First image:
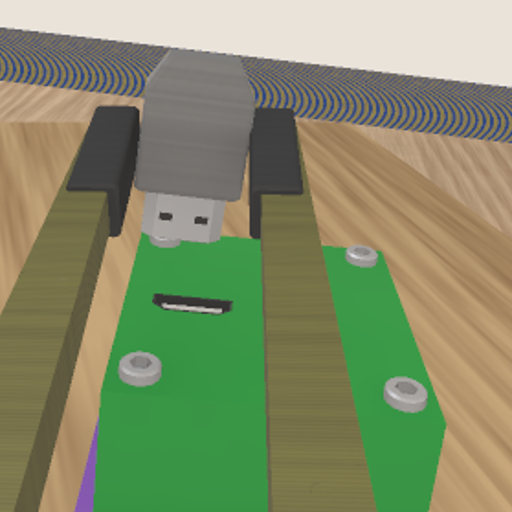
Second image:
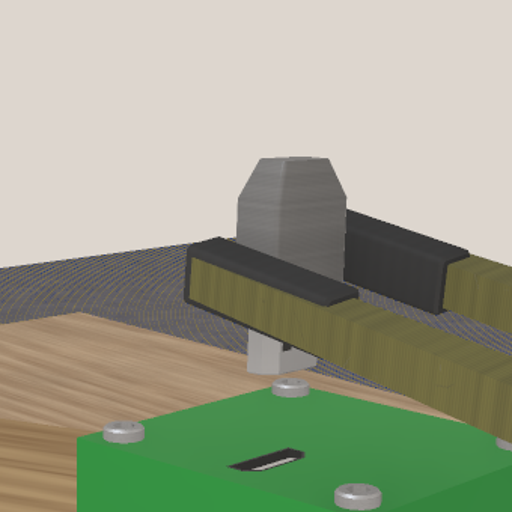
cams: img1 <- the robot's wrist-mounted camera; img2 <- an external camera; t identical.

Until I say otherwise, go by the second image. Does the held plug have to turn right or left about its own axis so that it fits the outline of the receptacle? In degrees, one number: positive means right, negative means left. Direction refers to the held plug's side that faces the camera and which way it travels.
-4

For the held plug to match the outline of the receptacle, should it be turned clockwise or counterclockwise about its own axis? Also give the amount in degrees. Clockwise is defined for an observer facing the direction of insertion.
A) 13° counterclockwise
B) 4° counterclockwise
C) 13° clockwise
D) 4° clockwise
D

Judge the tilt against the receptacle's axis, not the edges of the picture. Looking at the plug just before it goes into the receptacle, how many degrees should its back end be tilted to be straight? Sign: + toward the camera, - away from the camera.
+2°

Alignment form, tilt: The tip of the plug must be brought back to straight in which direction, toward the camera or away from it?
The tip must be brought back 2° away from the camera.

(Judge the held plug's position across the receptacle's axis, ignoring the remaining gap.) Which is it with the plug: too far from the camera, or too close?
Too close to the camera, 6.1 mm.

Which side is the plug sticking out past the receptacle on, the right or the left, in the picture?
right

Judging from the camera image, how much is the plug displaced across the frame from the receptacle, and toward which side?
2.1 mm toward the right
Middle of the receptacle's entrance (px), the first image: (192, 304)
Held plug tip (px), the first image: (180, 235)
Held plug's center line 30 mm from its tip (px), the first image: (203, 71)
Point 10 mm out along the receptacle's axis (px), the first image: (197, 256)
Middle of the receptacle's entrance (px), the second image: (271, 460)
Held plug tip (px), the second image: (286, 369)
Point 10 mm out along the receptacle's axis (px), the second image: (272, 399)
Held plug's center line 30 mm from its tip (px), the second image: (294, 176)
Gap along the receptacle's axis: 16.5 mm
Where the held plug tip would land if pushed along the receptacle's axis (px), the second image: (283, 472)
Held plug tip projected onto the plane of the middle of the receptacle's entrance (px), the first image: (172, 318)
